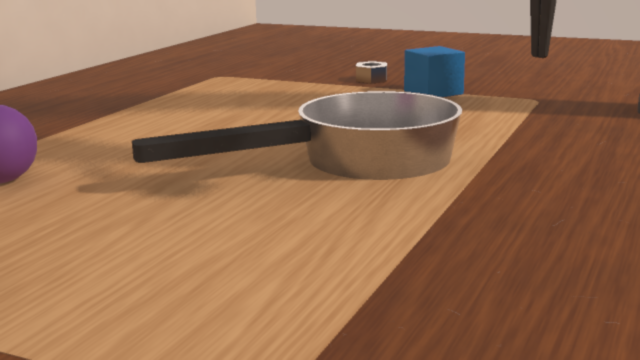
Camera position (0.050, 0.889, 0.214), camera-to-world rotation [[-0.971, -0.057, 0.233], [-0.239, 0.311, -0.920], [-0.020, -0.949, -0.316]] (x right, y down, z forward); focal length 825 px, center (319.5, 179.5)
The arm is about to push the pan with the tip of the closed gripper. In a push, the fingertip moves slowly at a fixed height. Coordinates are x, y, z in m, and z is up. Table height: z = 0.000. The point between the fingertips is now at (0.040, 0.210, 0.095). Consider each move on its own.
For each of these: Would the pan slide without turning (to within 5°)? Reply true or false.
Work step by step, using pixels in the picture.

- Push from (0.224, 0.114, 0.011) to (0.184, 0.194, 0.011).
Center of mass: (367, 141)
Path: (340, 120) to (365, 144)
Looking along the push, its line passes 0.001 m left of the center of mass.
That leaves almost no lever to turn it.
Answer: true

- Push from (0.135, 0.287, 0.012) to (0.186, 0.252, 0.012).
Center of mass: (367, 141)
Path: (405, 178) to (349, 162)
Looking along the push, its line passes 0.044 m left of the center of mass.
Pushing on the left turns it clockwise.
Answer: false
